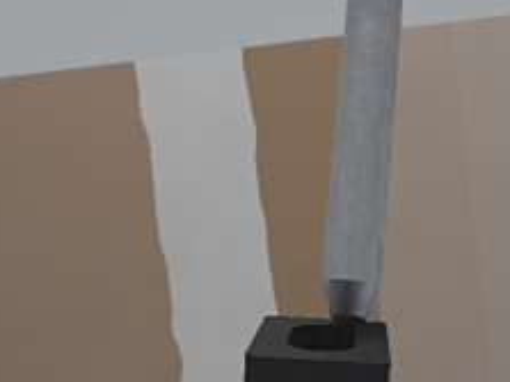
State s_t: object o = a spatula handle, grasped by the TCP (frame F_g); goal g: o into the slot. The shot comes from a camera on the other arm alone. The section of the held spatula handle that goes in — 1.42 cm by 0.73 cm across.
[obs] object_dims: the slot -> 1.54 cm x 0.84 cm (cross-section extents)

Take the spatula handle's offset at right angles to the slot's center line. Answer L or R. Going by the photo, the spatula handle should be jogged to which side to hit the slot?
L
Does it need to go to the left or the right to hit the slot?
left
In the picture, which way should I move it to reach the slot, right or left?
left
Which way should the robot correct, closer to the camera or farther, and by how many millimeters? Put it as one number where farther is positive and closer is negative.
-4.6 mm
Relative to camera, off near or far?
Far
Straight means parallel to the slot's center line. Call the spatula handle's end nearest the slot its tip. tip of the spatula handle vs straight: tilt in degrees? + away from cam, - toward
-19°
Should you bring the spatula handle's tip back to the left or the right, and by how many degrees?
The right, 2°
